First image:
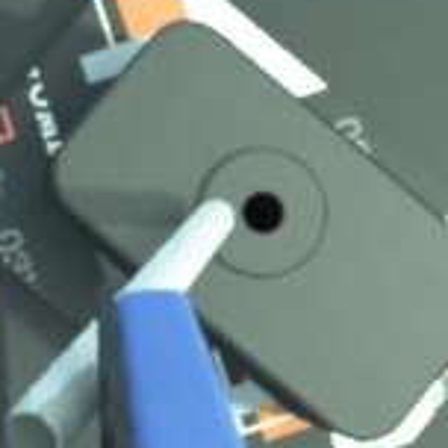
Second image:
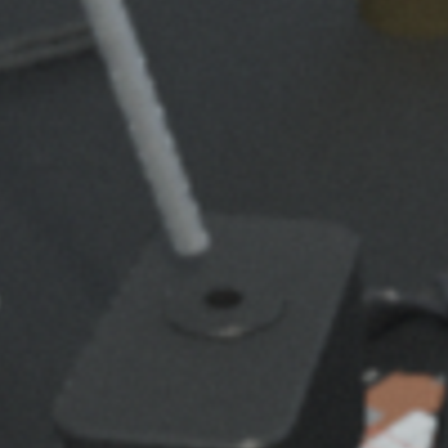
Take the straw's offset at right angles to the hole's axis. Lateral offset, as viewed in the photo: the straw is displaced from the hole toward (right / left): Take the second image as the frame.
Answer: Left
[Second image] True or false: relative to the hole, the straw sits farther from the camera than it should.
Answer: True
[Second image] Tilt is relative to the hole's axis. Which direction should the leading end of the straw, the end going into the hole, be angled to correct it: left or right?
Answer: left
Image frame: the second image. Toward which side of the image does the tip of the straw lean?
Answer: Right
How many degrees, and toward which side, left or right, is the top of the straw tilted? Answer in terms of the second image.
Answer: 13 degrees, left
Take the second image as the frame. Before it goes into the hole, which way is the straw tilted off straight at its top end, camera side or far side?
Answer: Far side
